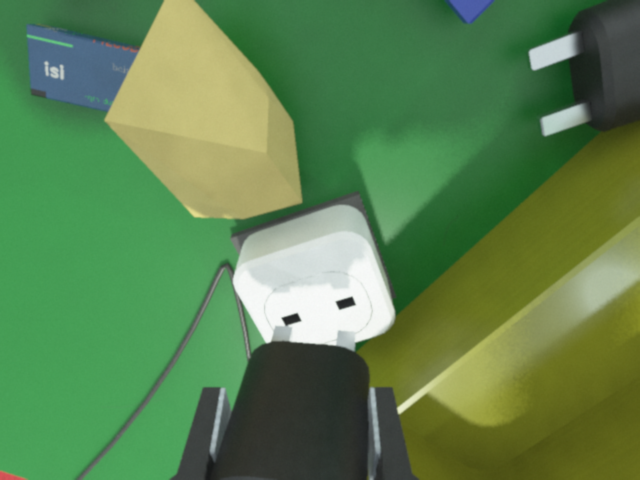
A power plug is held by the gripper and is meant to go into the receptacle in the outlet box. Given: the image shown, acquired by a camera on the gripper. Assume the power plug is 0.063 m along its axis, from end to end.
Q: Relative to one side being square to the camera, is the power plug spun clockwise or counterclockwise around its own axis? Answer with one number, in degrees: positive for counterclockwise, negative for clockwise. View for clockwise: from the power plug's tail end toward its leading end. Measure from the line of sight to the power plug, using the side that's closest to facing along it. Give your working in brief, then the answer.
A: Across its leading end, its midline runs from (275,328) to (355,334)
Square to the camera, that would run from (275,324) to (354,338)
So it's rolled about 8° counterclockwise
Final answer: +8
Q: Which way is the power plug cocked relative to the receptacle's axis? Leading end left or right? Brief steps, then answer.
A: Leading end at (315,331)
50 mm back along its center line: (292,465)
If it were straight, that would be at (314,462)
The difference has a component of 21.9 px left
At about 3.89 px/mm, that's 21.9 / 3.89 = 5.6 mm
Its tail end leans asin(5.6 / 50) = 6° that way, so its leading end points right
Final answer: right
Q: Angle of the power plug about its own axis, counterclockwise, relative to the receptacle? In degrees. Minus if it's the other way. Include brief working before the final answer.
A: Across its leading end, its midline runs from (275,328) to (355,334)
Matched to the receptacle, that would run from (278,339) to (353,323)
So it's rolled about 21° clockwise
Final answer: -21
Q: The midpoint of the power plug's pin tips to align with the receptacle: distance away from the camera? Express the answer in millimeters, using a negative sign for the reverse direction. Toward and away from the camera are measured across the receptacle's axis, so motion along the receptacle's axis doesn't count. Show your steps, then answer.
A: Leading end at (315,331), receptacle at (318,311)
Gap along the axis ≈ 13.1 mm
Pushed straight in, it lands at (315,308)
Its miss has a component of 3.3 px toward the camera
Scale that way ≈ 2.09 px/mm
Offset = 3.3 / 2.09 = 1.6 mm
Final answer: +1.6
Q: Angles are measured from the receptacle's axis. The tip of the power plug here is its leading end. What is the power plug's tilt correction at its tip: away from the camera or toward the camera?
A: The tip needs 2° away from the camera.
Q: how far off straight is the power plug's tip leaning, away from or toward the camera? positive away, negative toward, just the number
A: -2°
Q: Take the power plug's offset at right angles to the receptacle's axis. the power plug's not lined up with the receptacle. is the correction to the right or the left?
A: to the right
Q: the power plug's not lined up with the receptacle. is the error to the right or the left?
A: to the left
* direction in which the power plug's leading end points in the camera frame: [0.11, -0.52, 0.84]
